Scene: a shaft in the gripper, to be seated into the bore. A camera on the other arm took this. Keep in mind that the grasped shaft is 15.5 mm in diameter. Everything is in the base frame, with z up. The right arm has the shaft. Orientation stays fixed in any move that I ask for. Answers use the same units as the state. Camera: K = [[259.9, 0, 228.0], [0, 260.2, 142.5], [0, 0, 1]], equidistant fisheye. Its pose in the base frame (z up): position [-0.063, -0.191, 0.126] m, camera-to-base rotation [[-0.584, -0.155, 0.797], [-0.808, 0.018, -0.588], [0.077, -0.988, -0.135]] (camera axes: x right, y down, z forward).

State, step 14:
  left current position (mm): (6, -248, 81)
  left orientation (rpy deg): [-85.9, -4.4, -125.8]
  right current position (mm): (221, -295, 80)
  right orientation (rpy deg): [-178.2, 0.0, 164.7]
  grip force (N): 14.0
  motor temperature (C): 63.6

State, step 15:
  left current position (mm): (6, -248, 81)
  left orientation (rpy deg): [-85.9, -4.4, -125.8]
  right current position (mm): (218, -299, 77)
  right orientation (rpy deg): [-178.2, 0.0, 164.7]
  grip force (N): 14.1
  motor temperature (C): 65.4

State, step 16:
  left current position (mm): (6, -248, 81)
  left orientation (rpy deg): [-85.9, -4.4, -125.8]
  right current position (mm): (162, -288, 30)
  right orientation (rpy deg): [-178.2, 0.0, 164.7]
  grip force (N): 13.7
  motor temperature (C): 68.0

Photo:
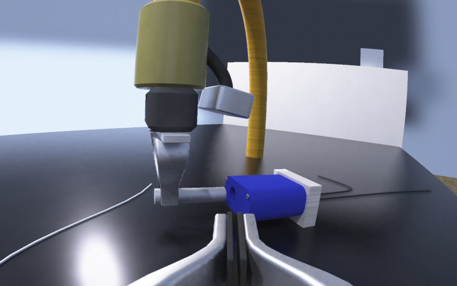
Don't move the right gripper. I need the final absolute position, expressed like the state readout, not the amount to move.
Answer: (162, -288, 30)
